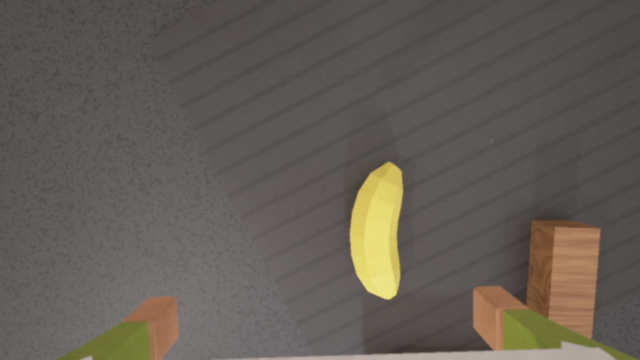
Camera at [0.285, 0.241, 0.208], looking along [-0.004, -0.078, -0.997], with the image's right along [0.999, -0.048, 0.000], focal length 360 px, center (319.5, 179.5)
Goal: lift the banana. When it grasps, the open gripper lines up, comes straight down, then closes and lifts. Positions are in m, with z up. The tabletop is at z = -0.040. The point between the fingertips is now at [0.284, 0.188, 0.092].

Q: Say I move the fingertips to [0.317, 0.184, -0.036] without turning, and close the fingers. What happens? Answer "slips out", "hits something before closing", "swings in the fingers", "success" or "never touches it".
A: success
